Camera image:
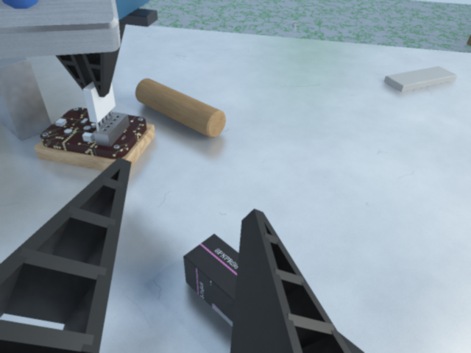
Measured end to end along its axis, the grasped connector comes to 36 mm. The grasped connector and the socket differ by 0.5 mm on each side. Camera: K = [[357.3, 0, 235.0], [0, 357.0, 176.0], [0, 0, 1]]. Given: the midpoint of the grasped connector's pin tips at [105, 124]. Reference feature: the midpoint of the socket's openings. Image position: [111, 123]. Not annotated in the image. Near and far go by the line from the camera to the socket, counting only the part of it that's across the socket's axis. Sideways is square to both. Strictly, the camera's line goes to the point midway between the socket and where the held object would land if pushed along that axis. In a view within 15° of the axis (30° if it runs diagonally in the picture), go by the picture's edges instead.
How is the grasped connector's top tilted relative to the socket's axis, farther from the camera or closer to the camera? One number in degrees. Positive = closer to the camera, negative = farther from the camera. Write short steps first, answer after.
Leading end at [105, 124]
20 mm back along its center line: [100, 101]
If it were straight, that would be at [99, 101]
The difference has a component of 0.3 px closer to the camera
At about 0.63 px/mm, that's 0.3 / 0.63 = 0.5 mm
Its top leans asin(0.5 / 20) = 1° that way, so its leading end points farther from the camera
=> 1
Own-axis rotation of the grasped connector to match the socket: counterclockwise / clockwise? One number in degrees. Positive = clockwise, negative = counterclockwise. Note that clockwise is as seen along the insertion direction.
0
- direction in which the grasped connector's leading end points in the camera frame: [-0.07, 0.76, 0.65]
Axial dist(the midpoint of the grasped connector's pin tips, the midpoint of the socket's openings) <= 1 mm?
yes
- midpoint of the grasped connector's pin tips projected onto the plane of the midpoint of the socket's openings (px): [105, 124]
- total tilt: 2°
